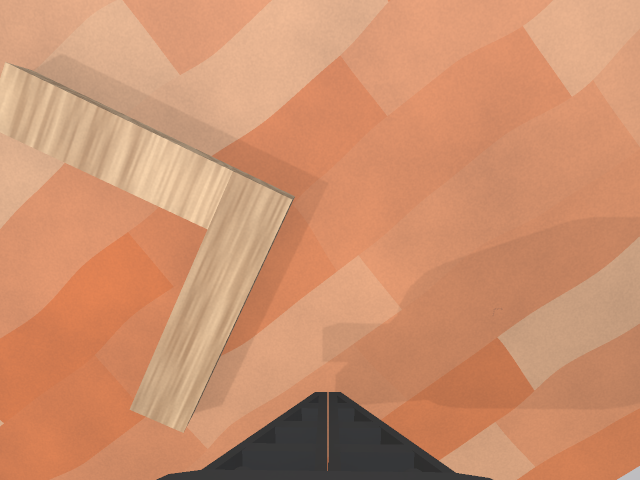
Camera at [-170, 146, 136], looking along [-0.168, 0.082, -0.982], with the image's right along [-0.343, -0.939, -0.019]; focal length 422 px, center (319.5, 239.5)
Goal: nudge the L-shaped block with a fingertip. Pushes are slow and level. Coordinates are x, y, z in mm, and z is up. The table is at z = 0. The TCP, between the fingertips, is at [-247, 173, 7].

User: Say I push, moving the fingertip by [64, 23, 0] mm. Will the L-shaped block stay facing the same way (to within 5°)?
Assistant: Yes.
